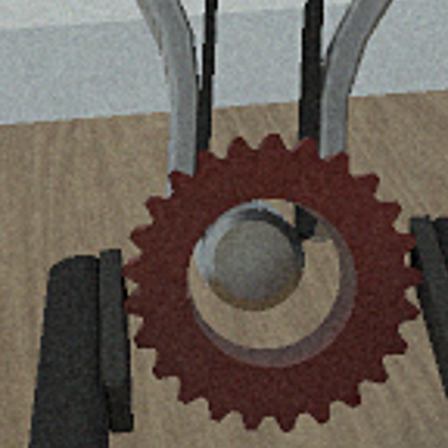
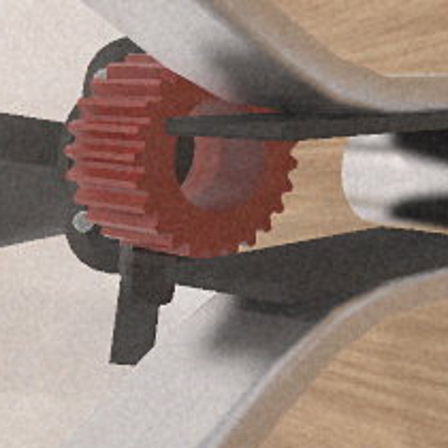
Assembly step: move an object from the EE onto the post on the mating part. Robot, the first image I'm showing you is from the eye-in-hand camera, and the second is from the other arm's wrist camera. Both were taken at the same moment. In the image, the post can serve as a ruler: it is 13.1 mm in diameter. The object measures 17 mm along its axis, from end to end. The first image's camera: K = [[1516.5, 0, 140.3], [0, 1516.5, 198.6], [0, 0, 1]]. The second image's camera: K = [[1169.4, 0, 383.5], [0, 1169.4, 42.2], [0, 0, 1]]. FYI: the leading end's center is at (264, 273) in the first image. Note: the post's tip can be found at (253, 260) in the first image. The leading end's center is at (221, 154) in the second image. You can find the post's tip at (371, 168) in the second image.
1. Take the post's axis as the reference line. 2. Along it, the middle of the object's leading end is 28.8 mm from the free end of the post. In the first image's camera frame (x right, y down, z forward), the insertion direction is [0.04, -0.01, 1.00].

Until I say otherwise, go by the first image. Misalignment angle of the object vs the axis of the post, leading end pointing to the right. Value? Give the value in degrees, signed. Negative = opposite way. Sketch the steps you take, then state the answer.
Leading end at (264, 273)
10 mm back along its center line: (268, 279)
If it were straight, that would be at (268, 279)
The difference has a component of 0.0 px to the right
At about 9.93 px/mm, that's 0.0 / 9.93 = 0.0 mm
Its back end leans asin(0.0 / 10) = 0° that way
Answer: 0
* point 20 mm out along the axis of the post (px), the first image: (260, 269)
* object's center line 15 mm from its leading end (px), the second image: (157, 149)
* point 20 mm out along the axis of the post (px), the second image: (263, 158)
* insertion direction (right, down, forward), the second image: [0.73, -0.01, -0.69]
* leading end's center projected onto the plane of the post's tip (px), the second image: (371, 168)
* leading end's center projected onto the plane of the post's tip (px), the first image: (253, 260)
